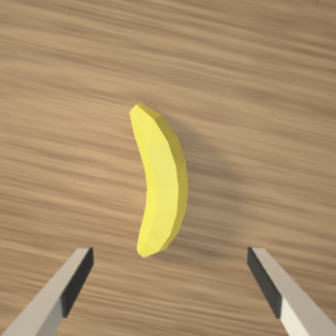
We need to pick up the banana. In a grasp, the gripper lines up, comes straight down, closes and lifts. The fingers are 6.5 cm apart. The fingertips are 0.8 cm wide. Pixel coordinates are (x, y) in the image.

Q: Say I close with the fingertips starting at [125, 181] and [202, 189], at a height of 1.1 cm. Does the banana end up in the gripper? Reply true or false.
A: true
